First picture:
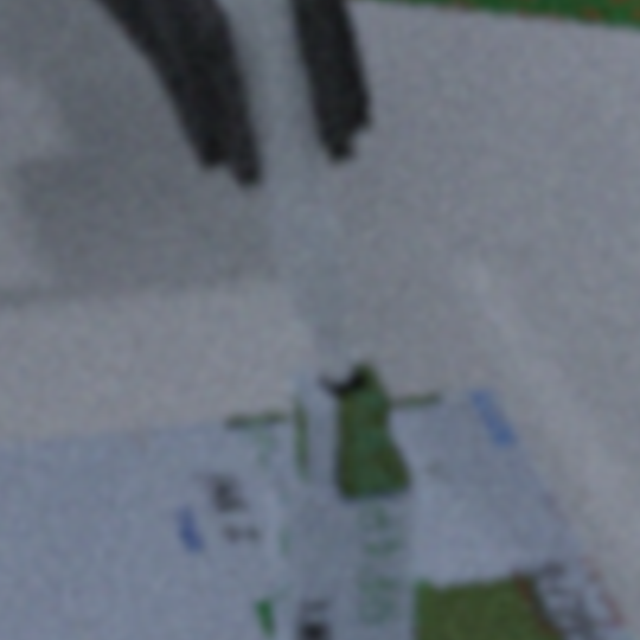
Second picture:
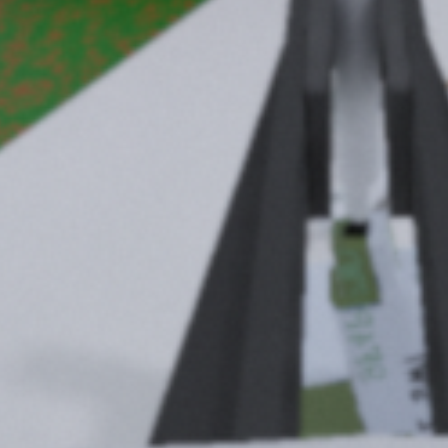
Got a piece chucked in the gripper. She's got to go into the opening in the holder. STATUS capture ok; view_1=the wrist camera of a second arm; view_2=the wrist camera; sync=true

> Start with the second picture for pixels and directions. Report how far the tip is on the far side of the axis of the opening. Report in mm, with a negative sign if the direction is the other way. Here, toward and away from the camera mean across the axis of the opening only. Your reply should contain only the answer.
1

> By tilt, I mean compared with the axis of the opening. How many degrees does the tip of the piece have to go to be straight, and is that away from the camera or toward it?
3°, toward the camera

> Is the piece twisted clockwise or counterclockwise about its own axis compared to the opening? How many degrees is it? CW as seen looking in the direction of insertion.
Unclear from this view: probably between 27° clockwise and 21° counterclockwise. A closer look or another angle would help.

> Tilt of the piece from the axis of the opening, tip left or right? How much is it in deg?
left, 10°

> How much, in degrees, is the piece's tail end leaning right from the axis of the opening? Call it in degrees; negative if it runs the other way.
10
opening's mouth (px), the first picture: (339, 382)
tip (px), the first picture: (336, 374)
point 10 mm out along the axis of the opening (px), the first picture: (338, 282)
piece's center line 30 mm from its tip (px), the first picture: (270, 72)
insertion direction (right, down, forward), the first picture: [-0.03, 0.93, 0.36]
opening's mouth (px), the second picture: (359, 228)
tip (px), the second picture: (360, 215)
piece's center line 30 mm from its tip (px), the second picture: (355, 15)
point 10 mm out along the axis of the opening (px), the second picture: (344, 166)
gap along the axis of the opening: 1 mm
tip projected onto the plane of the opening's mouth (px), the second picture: (362, 223)
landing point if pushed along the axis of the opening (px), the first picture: (336, 388)

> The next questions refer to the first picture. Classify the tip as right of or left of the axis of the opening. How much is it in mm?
0 mm
